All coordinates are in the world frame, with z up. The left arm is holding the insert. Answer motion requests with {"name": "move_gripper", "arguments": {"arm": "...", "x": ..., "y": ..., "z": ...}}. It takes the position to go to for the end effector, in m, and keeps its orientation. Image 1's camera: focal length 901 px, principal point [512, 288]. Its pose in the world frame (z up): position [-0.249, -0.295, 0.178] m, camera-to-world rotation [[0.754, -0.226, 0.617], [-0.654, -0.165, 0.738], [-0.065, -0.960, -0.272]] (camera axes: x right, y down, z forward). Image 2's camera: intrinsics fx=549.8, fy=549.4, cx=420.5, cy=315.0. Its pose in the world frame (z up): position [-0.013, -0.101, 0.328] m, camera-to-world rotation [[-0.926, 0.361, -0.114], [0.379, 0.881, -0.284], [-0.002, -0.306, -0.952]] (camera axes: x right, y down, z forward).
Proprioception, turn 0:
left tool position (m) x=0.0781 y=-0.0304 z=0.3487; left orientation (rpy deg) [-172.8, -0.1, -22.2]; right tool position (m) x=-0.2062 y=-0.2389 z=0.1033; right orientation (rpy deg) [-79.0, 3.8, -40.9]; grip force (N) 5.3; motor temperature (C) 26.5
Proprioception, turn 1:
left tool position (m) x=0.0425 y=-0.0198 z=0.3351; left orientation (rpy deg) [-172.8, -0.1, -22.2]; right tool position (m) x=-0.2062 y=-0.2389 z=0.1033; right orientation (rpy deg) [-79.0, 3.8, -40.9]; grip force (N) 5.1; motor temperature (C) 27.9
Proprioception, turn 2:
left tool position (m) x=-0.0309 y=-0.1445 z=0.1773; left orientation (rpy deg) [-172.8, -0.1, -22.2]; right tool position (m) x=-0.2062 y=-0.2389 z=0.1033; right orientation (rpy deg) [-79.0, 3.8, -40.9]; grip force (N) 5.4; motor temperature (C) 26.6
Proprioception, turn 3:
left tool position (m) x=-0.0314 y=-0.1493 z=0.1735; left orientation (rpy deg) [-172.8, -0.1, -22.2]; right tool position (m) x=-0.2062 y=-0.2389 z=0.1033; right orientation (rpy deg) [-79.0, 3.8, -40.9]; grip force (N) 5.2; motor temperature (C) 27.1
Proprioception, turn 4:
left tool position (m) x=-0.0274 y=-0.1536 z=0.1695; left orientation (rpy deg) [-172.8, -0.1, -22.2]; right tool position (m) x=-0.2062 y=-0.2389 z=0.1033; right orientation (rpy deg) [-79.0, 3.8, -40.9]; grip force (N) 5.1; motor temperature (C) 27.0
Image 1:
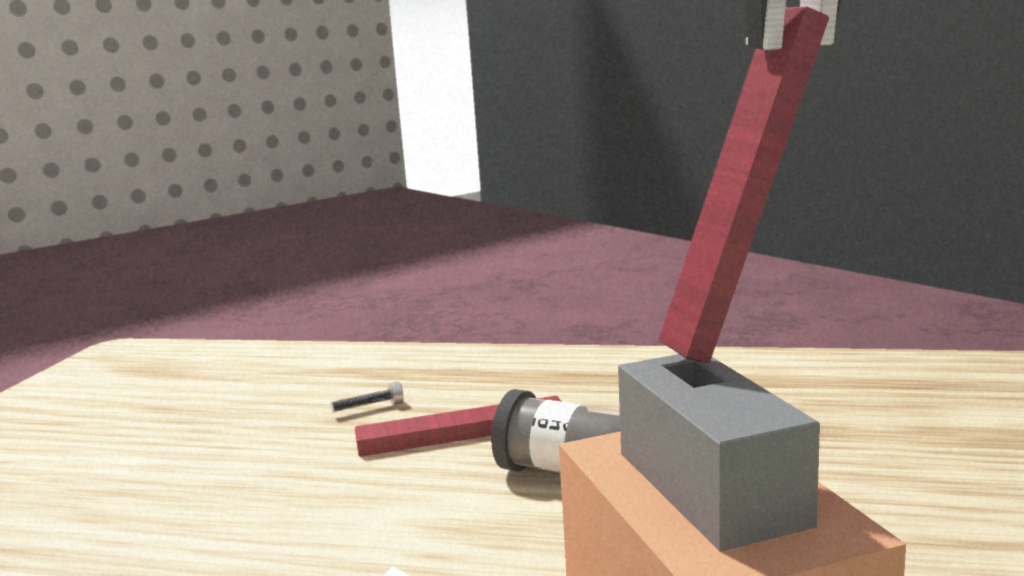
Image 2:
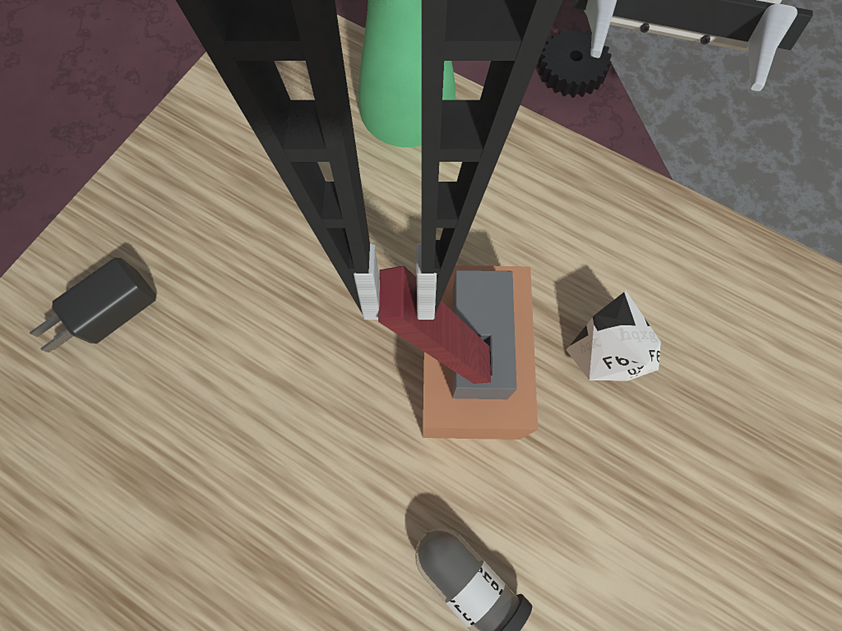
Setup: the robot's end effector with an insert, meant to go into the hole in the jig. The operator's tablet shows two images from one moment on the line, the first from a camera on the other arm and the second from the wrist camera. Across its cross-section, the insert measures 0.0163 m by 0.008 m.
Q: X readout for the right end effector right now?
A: -0.2062 m
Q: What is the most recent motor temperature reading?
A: 27.0 C
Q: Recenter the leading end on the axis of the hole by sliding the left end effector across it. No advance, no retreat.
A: {"name": "move_gripper", "arguments": {"arm": "left", "x": -0.0296, "y": -0.1593, "z": 0.1695}}
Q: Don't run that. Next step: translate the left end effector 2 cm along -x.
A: {"name": "move_gripper", "arguments": {"arm": "left", "x": -0.0474, "y": -0.1536, "z": 0.1695}}
